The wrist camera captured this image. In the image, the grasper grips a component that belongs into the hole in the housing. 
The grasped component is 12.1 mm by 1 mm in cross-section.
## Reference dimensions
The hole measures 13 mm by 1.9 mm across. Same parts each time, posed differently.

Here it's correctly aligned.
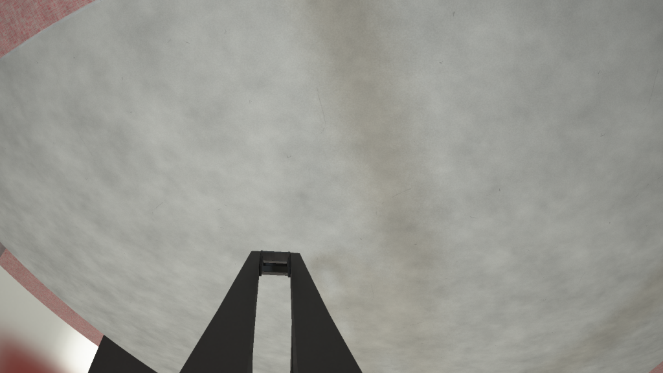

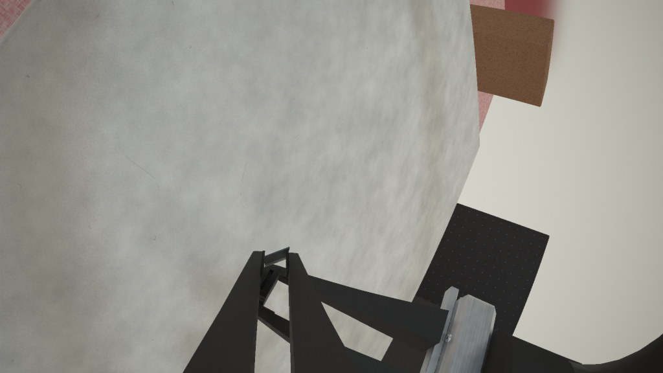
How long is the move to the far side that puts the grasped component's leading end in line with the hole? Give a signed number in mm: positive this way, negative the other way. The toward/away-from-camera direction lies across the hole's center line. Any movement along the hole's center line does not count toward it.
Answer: -9

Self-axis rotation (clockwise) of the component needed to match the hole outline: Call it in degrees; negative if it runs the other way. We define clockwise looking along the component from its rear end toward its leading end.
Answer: -39.7
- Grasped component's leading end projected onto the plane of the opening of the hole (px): (274, 266)

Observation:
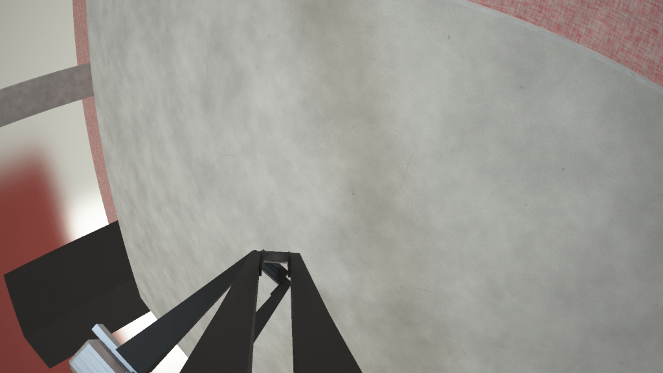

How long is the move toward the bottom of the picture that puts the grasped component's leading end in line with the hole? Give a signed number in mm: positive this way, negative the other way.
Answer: 0

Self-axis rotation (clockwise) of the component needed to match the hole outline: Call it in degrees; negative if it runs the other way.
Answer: +39.3
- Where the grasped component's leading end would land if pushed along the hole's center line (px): (275, 265)
